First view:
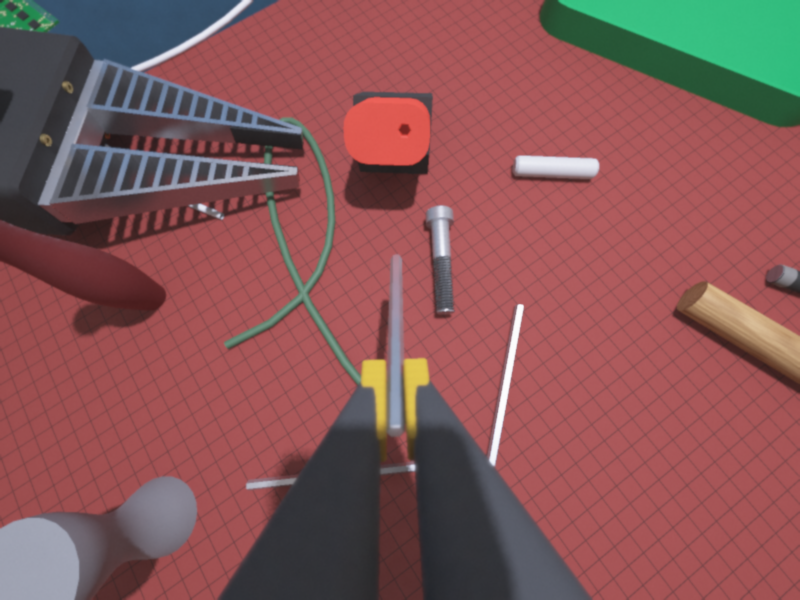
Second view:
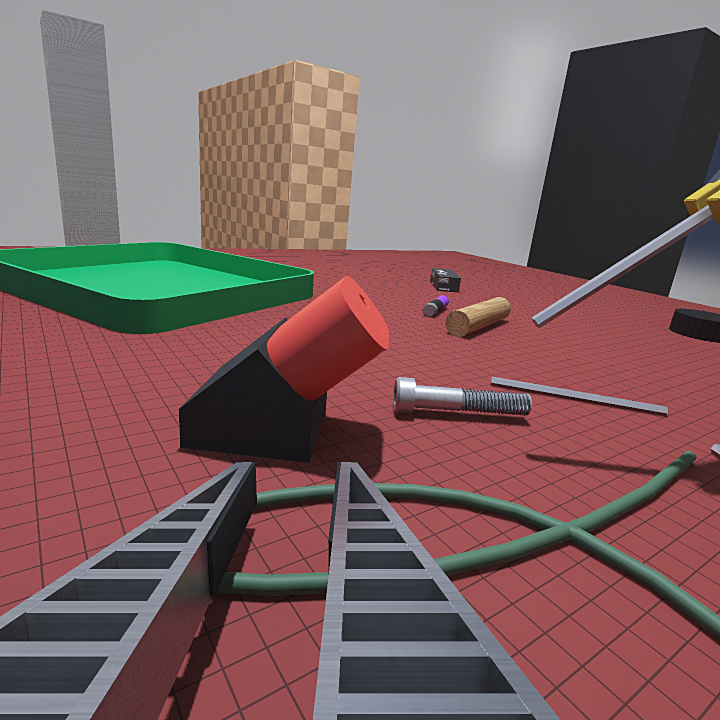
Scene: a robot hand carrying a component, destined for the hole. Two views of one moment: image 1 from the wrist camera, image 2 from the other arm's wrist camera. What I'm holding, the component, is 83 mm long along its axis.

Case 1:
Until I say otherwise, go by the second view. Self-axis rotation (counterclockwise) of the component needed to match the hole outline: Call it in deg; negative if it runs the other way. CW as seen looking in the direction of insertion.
-2
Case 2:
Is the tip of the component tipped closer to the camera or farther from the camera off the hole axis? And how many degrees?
5° closer
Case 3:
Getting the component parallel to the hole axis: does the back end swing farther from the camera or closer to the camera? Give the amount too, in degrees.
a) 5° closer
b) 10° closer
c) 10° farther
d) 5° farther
a
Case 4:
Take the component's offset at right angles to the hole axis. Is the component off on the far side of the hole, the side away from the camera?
Yes
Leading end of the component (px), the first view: (396, 258)
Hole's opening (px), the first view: (404, 130)
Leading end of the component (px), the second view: (535, 323)
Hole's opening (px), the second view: (364, 300)
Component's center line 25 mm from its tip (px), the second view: (597, 283)
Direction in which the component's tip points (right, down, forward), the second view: [-0.82, 0.55, 0.17]
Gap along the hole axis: 44 mm
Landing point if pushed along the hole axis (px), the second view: (432, 389)
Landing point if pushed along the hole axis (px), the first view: (402, 221)
